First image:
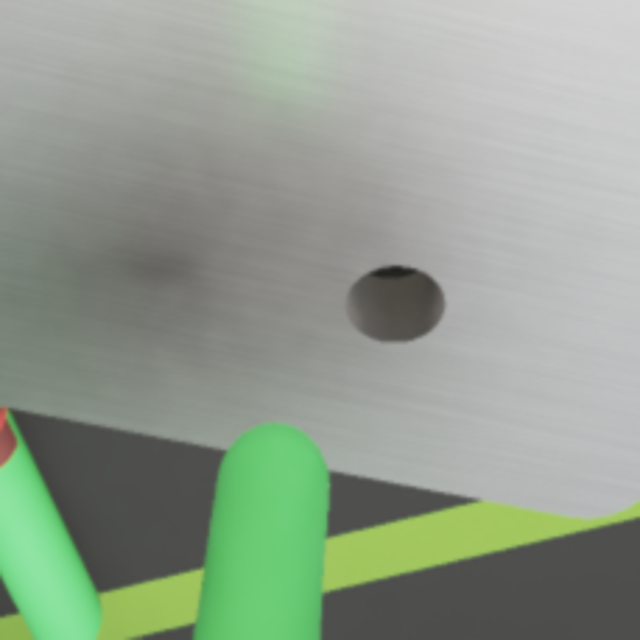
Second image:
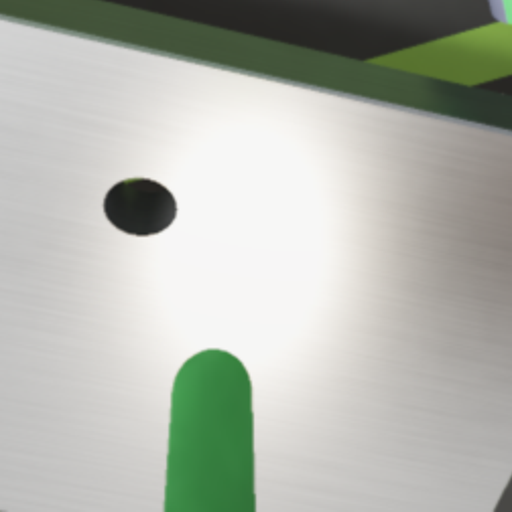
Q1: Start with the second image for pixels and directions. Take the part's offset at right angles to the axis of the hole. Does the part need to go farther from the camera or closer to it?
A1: Closer to the camera, by 2.5 mm.
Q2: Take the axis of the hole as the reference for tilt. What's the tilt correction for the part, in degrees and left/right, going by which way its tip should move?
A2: 3° right
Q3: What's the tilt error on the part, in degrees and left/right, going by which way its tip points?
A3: 3° left
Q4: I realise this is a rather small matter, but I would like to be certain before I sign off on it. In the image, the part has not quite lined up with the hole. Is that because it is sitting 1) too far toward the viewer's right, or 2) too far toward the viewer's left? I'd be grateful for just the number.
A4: 1
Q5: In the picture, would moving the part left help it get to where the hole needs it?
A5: Yes
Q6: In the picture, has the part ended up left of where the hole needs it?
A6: No
